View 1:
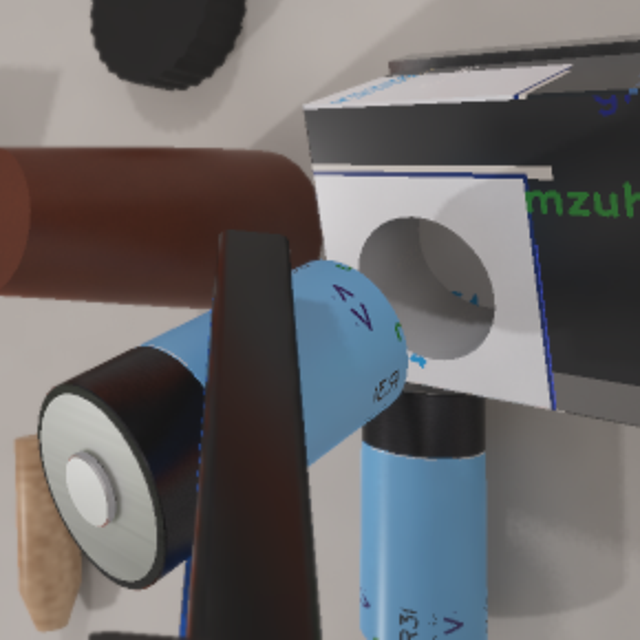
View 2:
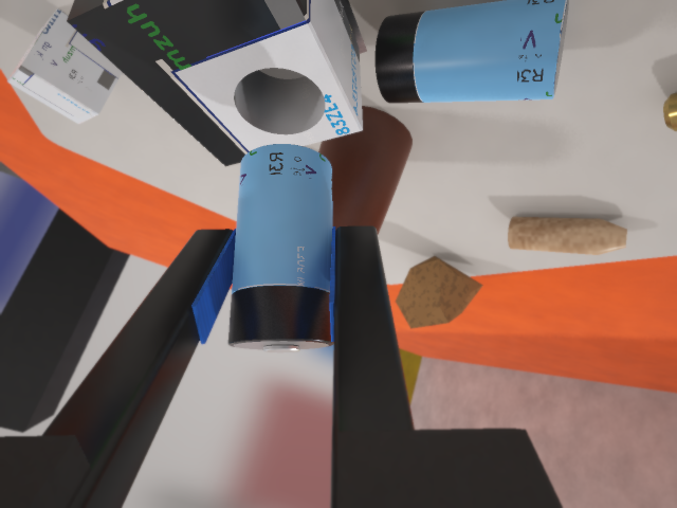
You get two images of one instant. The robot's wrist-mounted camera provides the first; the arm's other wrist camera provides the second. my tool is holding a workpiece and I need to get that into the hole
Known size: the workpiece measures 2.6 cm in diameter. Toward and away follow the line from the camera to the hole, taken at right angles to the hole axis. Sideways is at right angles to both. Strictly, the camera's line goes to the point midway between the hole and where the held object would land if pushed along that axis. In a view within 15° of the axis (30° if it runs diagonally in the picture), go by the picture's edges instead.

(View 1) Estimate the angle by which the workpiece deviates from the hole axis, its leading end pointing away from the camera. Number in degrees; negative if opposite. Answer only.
-3

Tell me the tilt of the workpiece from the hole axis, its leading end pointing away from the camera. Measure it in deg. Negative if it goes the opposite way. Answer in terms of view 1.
-3

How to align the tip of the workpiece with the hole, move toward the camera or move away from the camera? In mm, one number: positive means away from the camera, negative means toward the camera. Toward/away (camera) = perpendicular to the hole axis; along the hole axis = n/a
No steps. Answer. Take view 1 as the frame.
-4.0

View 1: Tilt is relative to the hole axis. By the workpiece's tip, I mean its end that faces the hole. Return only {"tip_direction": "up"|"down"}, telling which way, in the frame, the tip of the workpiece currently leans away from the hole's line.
{"tip_direction": "down"}

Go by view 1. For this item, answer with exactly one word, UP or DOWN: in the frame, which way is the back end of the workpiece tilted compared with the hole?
UP

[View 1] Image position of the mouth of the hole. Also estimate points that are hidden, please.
(422, 288)

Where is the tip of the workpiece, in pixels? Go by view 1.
(342, 335)

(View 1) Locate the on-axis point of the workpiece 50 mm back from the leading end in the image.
(94, 486)

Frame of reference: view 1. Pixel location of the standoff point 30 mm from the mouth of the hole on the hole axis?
(331, 361)

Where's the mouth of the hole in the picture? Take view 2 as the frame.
(280, 104)

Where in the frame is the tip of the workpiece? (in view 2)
(286, 168)

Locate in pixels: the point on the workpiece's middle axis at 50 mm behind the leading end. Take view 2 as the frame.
(281, 345)

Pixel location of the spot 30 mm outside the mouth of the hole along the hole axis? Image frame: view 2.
(275, 190)

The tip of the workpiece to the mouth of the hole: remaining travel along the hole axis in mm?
20.1 mm

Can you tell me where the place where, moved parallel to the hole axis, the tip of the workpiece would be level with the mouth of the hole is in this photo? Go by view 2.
(289, 114)

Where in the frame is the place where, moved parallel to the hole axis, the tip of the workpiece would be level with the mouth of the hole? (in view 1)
(401, 290)
